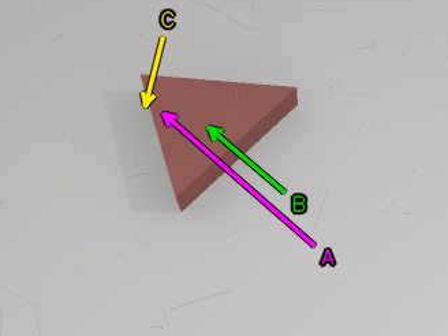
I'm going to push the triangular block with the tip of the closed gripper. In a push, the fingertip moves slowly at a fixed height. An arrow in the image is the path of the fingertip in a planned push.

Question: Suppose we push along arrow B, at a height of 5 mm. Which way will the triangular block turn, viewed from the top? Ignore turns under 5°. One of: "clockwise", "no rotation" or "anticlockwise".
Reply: no rotation
